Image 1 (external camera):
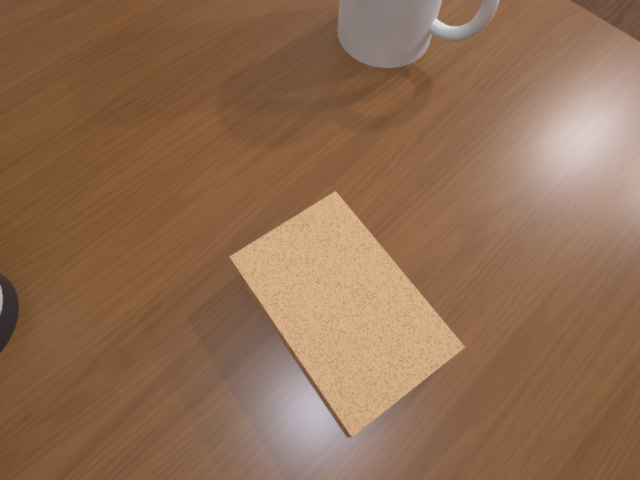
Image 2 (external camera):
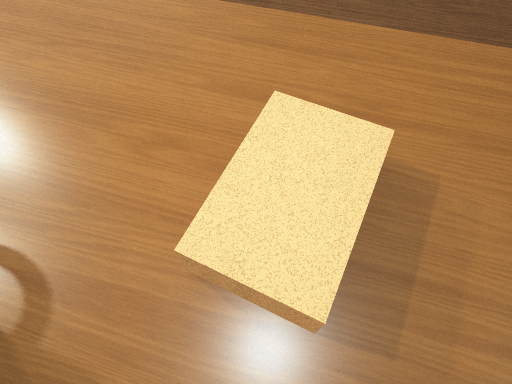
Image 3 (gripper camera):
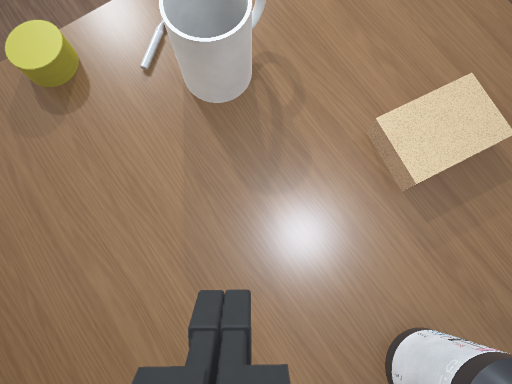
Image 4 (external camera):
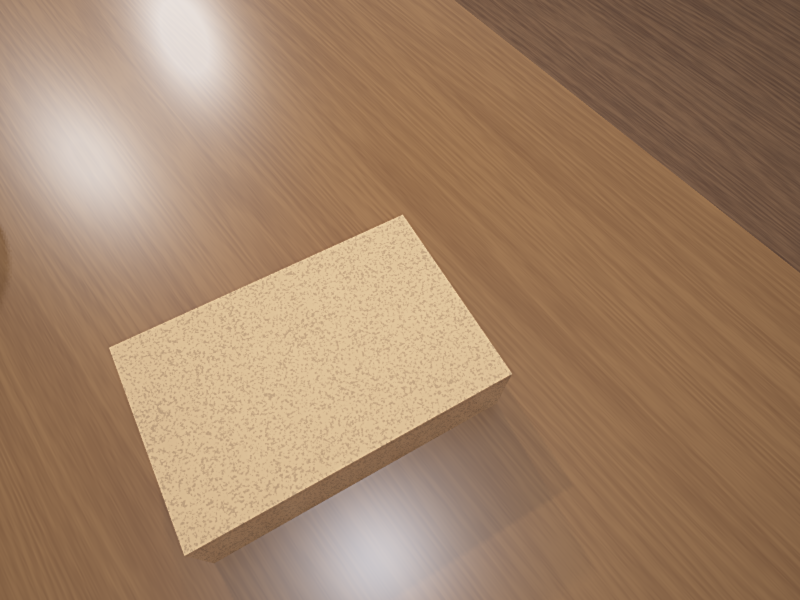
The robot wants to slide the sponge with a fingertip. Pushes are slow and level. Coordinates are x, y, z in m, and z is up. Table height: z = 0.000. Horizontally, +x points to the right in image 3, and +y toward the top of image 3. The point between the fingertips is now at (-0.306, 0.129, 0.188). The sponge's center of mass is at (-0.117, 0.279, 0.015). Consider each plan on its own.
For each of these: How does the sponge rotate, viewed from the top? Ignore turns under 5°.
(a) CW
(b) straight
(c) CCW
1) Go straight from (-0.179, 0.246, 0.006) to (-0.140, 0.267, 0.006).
b
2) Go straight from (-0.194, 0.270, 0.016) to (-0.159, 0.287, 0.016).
a
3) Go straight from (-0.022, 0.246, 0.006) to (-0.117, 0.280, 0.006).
c
